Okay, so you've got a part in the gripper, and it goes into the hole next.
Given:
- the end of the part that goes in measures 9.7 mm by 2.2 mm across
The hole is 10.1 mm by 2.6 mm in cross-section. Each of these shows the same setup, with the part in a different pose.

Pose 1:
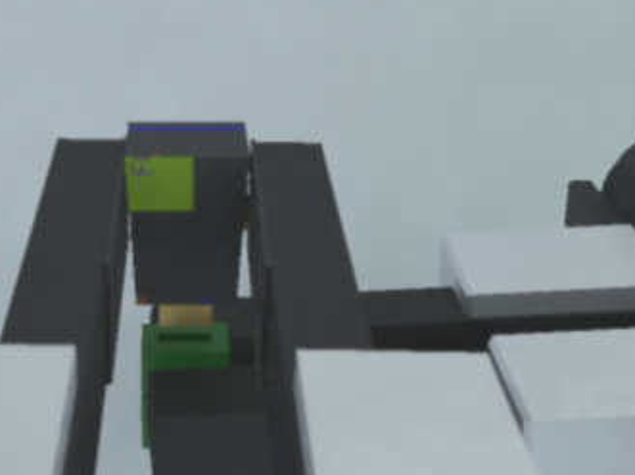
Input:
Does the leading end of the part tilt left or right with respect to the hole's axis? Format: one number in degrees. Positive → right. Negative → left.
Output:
0

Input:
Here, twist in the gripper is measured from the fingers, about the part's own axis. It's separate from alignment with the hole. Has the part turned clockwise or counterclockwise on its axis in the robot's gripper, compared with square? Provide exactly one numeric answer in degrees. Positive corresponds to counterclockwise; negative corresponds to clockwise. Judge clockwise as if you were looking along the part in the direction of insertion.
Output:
1

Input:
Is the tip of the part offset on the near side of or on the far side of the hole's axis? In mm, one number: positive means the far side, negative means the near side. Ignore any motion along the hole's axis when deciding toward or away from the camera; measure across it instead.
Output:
0

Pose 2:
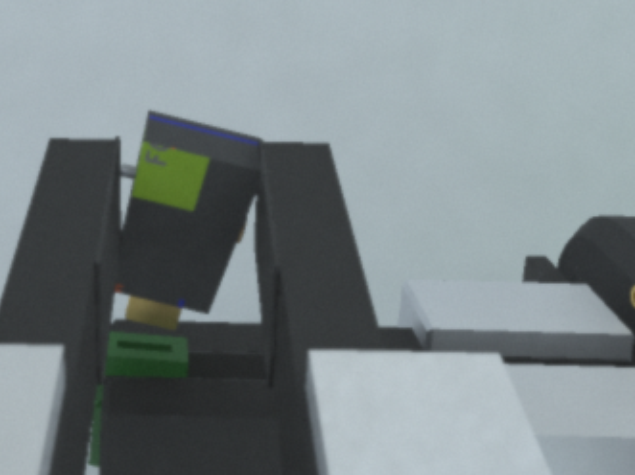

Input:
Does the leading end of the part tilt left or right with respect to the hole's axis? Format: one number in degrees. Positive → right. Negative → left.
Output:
-9

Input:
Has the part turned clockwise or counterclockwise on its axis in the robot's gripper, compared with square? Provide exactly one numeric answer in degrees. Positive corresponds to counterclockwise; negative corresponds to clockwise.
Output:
-1

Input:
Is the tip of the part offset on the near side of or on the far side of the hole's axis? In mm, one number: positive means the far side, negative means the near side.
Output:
1

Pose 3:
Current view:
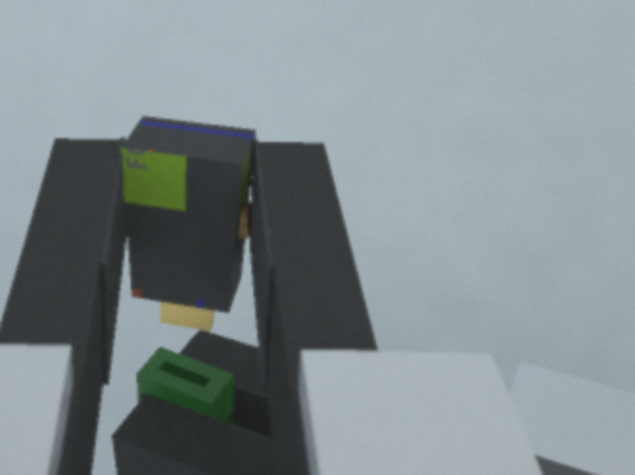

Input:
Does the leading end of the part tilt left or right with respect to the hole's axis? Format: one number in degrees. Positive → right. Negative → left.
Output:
-2

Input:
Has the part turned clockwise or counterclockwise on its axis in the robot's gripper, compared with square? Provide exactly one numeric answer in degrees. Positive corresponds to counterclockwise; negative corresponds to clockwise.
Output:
-14

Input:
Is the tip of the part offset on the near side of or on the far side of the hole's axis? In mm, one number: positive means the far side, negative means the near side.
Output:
1

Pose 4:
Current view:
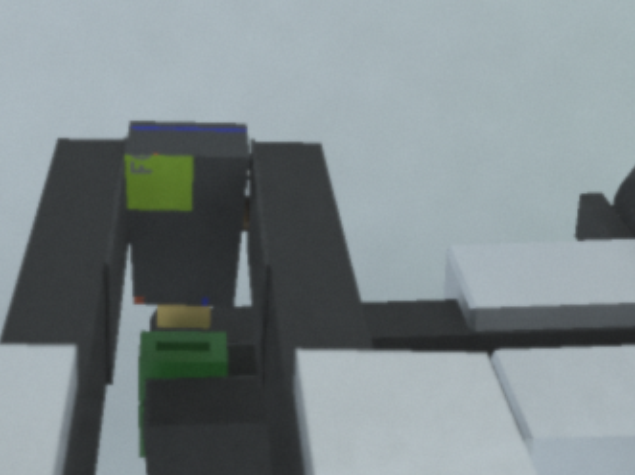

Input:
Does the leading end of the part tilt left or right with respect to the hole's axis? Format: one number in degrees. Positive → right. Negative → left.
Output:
0

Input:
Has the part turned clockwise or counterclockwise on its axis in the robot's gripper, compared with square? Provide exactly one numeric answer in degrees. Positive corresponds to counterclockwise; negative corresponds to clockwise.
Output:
0

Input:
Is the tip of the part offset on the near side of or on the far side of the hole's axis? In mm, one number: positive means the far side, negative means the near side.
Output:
2

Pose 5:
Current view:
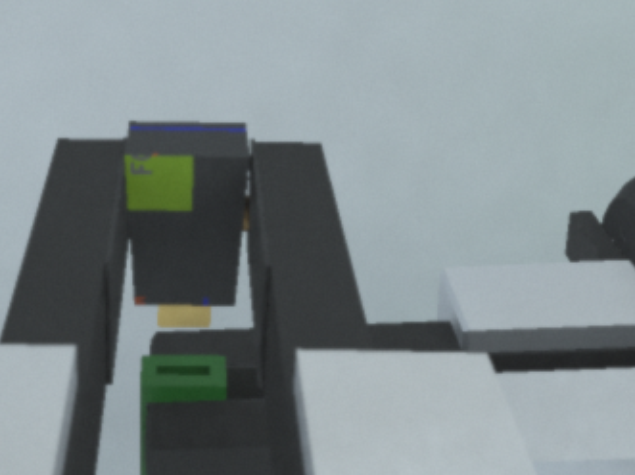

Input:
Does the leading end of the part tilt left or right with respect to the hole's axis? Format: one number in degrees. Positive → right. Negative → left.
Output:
0

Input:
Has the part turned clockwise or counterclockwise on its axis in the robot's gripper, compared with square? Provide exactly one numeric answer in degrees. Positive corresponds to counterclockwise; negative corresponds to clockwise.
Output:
1

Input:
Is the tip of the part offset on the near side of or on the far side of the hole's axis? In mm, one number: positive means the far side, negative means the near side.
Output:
0

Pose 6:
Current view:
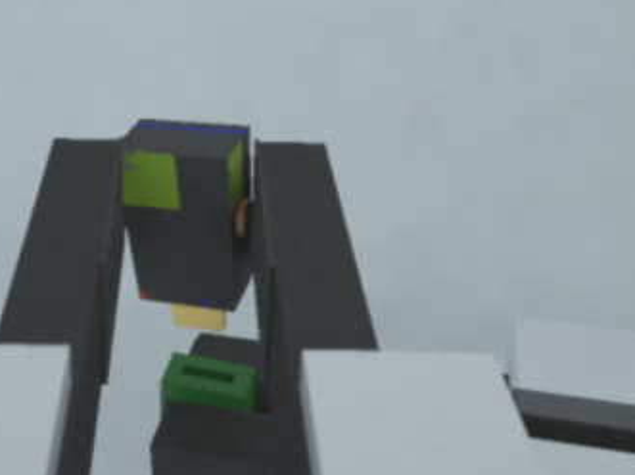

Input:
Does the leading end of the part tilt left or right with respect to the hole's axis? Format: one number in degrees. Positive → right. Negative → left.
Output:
6

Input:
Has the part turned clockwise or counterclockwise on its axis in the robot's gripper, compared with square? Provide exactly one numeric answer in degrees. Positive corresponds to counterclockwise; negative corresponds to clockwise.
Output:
-19

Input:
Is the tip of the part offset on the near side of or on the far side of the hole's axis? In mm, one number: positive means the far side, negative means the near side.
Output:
0

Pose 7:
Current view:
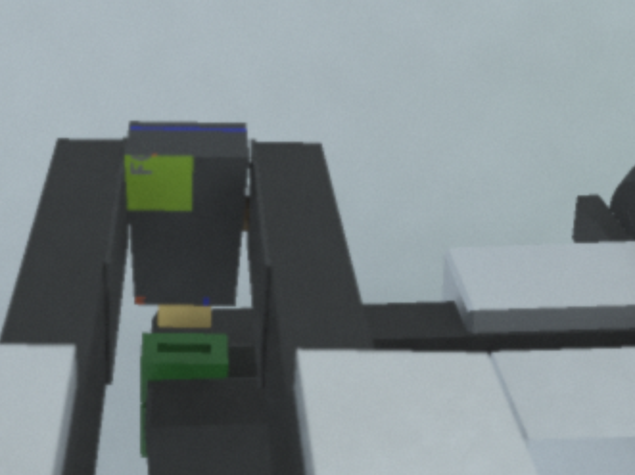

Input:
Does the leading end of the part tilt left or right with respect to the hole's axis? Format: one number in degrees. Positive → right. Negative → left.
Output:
0

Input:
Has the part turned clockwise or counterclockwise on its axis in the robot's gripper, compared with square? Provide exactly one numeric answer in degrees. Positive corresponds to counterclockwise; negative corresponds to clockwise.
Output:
0

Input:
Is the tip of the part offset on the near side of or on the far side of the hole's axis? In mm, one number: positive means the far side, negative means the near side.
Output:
0

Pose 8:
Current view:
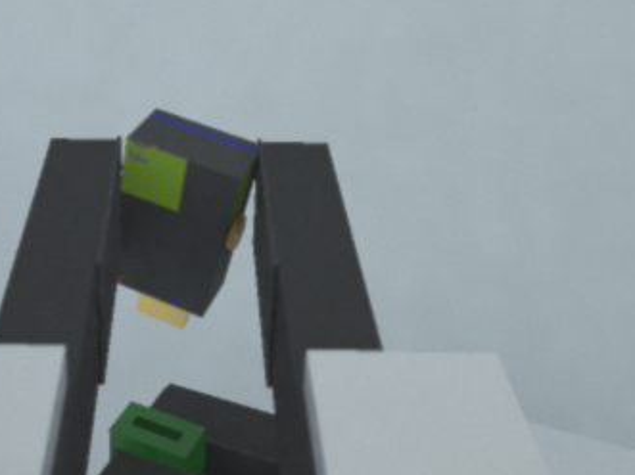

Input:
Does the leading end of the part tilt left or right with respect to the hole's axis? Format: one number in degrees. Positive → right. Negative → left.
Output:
-9

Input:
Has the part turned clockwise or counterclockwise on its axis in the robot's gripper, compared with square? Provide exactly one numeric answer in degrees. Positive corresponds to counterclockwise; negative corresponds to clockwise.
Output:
-21

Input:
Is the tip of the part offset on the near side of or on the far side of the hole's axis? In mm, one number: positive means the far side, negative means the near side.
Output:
6
